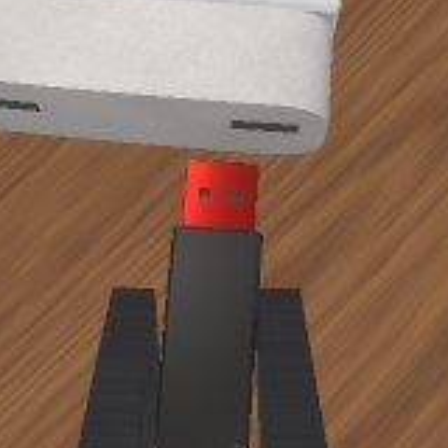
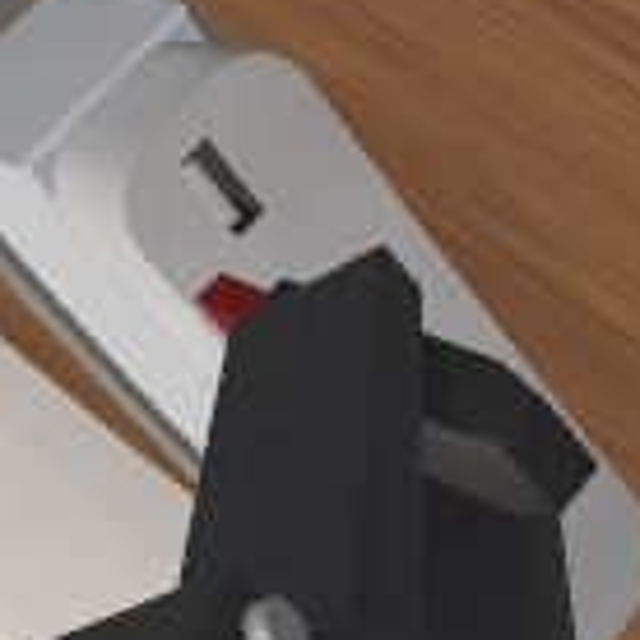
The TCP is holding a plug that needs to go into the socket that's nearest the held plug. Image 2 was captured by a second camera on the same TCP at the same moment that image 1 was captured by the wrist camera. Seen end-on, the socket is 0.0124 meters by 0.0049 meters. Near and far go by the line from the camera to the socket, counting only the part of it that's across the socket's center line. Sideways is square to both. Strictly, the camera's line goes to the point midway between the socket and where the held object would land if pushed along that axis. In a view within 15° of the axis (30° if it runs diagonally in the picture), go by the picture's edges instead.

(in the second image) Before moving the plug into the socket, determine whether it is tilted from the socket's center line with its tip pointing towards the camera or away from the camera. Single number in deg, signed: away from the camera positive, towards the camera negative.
1
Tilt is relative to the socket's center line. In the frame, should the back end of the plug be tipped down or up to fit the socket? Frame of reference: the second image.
up
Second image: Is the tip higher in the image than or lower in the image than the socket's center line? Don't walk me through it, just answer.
Lower
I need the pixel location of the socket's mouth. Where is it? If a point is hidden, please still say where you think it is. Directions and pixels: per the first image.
[264, 126]
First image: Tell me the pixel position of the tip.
[223, 165]
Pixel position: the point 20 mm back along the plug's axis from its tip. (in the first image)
[214, 280]
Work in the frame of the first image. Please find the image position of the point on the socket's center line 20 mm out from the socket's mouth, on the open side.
[257, 232]
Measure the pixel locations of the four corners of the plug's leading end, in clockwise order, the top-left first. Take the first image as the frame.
[187, 158], [259, 163], [258, 171], [188, 166]
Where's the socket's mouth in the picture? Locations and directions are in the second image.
[222, 188]
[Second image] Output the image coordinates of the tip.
[237, 319]
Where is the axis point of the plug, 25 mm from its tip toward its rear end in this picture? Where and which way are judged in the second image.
[365, 378]
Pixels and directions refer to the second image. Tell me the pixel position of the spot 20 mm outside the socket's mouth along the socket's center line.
[318, 216]
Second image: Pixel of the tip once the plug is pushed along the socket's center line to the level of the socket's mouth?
[186, 298]
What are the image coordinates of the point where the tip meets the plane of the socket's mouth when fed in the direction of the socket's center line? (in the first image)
[228, 102]
